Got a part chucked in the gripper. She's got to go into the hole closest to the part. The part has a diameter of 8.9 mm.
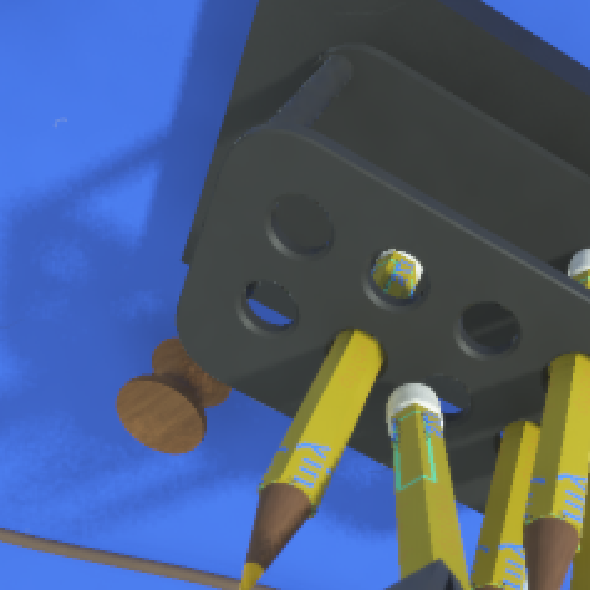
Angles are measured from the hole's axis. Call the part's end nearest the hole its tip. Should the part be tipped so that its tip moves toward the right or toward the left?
Its tip should move toward the right.

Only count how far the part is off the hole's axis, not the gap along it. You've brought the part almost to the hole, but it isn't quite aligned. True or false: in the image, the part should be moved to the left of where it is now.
False

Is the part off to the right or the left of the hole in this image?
The left

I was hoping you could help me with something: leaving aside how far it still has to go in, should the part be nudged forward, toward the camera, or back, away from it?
back

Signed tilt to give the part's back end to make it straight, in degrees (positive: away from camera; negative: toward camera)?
+18.1°

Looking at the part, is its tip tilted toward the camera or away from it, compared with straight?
away

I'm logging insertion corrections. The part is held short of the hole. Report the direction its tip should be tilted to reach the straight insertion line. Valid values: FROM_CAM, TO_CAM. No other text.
TO_CAM
